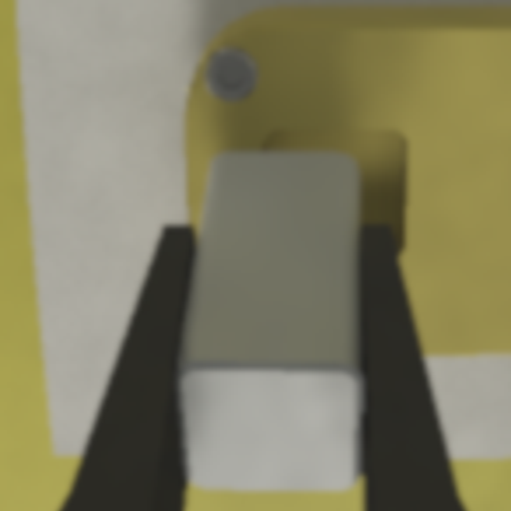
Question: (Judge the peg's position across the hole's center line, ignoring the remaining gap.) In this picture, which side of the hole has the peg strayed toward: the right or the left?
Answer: It has strayed toward the left.

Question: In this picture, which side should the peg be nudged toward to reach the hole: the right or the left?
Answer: It should be nudged toward the right.

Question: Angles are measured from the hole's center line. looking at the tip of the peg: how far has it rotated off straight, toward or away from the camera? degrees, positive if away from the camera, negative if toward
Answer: -12.5°

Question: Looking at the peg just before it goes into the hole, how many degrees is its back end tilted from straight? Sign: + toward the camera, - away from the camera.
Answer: -12.5°
